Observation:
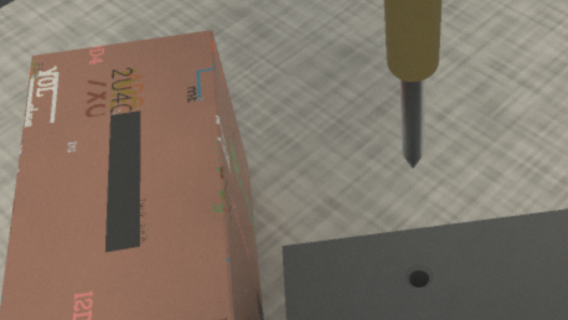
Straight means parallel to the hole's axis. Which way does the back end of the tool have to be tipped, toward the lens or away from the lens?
Away from the lens

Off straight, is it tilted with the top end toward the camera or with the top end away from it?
Top toward

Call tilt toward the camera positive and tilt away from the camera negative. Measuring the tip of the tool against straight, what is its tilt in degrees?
-13°

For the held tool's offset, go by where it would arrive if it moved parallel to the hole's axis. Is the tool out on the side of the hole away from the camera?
Yes

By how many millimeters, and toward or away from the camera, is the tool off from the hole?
3 mm away from the camera.

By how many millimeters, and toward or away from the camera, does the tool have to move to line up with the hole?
3 mm toward the camera.
